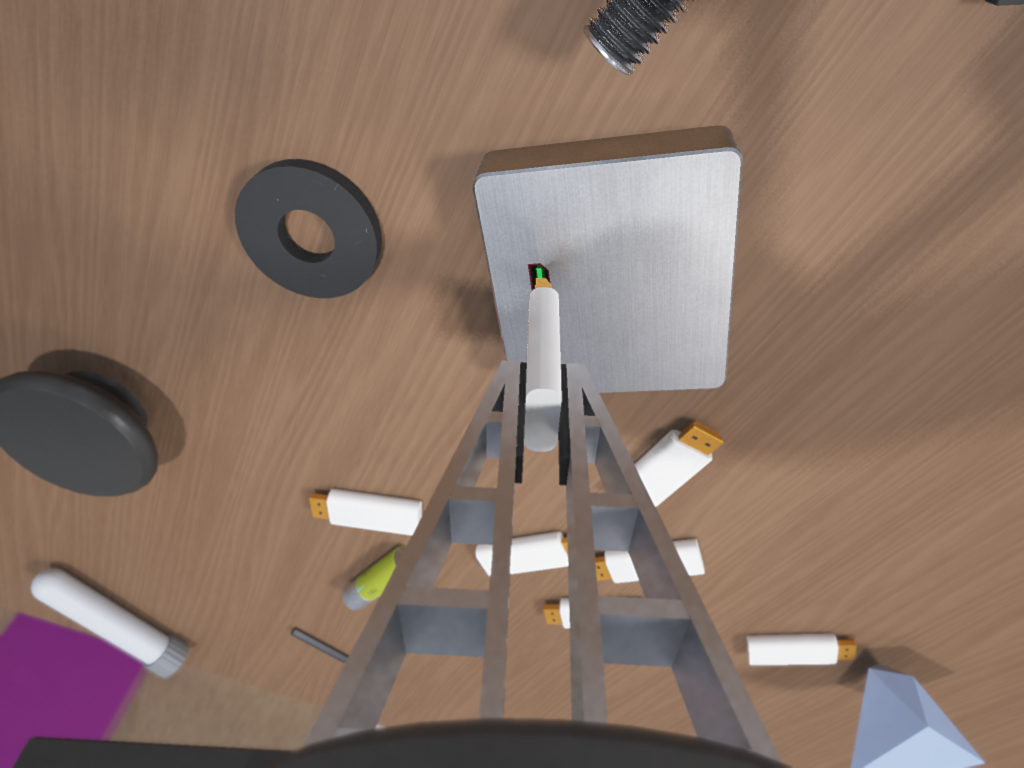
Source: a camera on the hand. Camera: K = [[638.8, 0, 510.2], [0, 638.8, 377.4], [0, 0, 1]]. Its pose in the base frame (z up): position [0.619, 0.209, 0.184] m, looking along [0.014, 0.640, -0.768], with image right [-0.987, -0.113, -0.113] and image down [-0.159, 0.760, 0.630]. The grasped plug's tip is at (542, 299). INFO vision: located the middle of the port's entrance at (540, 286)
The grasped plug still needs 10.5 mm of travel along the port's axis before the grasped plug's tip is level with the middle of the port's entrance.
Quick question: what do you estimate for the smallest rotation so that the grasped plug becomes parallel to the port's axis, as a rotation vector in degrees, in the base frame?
[0, 4, 0]
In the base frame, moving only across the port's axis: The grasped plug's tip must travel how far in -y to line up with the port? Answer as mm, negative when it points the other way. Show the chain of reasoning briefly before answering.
Move right ≈ -1.1 mm, along [-1.00, -0.02, 0.00]
Move away from the camera ≈ 2.2 mm, along [-0.02, 1.00, 0.00]
y: -1.1 × -0.02 + 2.2 × 1.0 = 2.2 mm
Answer: -2.2
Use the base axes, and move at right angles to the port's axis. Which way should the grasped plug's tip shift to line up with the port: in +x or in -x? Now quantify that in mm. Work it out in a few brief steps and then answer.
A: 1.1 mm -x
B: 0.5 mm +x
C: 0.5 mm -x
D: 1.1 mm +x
Move right ≈ -1.1 mm, along [-1.00, -0.02, 0.00]
Move away from the camera ≈ 2.2 mm, along [-0.02, 1.00, 0.00]
x: -1.1 × -1.0 + 2.2 × -0.02 = 1.1 mm
Answer: D
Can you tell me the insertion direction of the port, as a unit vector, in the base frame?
[0.00, 0.00, -1.00]
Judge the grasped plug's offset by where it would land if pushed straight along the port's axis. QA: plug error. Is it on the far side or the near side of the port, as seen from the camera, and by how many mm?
Near side, 2.2 mm
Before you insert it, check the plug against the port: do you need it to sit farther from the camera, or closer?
Farther
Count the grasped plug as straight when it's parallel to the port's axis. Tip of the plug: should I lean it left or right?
Right.
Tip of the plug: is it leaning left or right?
Left.
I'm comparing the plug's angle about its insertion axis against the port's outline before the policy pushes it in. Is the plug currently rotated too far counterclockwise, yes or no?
No.
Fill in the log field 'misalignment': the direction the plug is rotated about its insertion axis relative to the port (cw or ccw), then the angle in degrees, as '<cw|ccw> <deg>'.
cw 10
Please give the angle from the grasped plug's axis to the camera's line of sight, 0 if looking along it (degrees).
33
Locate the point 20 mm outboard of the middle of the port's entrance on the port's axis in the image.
(535, 323)
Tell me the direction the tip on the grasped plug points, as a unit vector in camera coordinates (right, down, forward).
[0.04, -0.64, 0.76]
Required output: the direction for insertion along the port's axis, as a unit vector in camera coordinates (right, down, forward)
[0.11, -0.63, 0.77]
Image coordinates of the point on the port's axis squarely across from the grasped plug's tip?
(538, 305)
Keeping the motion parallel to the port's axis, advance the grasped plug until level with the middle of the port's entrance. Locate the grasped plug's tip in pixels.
(545, 280)
